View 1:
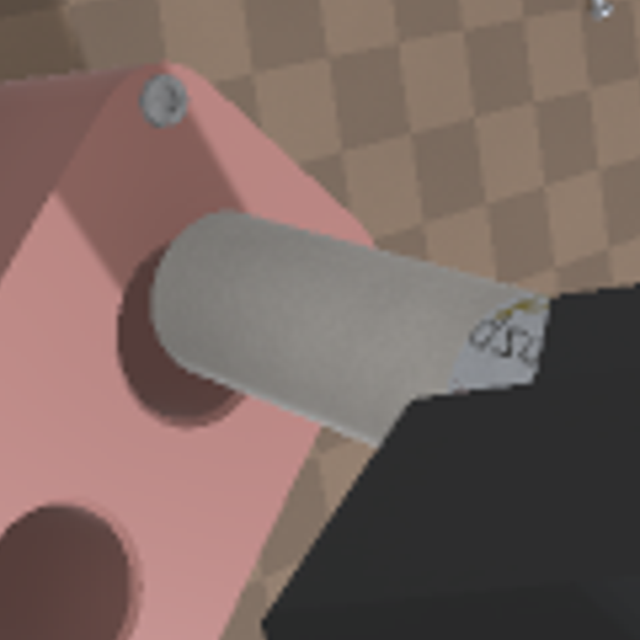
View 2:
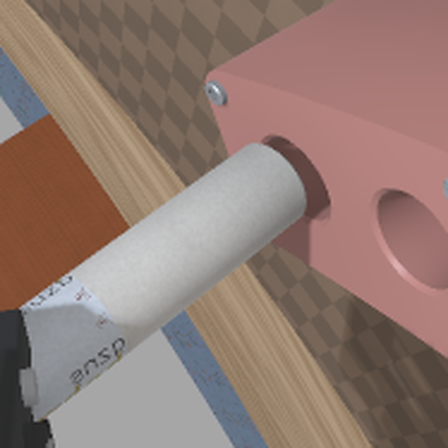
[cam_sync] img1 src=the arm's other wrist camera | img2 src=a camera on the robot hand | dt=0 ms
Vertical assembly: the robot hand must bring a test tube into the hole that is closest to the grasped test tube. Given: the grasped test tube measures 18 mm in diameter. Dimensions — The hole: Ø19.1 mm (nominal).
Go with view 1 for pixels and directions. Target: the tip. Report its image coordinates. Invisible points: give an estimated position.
(216, 291)
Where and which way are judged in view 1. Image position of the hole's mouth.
(194, 332)
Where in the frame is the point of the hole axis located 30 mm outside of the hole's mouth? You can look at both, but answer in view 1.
(374, 351)
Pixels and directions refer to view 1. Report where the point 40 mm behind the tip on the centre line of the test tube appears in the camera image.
(457, 373)
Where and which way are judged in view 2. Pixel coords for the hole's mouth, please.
(294, 181)
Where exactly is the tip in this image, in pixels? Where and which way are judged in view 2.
(275, 179)
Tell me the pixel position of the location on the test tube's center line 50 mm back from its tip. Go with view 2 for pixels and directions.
(87, 321)
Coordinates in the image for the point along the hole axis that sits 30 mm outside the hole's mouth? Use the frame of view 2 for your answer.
(176, 260)
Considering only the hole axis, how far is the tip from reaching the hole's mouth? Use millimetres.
1 mm
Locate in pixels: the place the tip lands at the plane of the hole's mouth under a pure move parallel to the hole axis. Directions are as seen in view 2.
(280, 176)
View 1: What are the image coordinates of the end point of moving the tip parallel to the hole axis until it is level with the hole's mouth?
(209, 291)
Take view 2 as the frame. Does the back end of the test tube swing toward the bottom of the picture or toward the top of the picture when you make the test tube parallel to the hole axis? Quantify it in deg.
up, 2.8°
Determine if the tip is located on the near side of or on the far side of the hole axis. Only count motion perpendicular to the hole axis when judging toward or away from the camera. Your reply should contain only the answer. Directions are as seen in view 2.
far side
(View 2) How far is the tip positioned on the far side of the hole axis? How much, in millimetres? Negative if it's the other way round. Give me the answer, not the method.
4
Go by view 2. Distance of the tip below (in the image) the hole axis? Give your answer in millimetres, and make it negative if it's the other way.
-2
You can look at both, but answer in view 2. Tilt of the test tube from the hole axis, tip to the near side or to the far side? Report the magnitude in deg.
far side, 7.9°
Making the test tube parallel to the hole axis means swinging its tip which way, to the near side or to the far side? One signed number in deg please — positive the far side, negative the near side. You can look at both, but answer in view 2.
-7.9
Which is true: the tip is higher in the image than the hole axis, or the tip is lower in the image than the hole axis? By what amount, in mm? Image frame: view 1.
higher, 5 mm
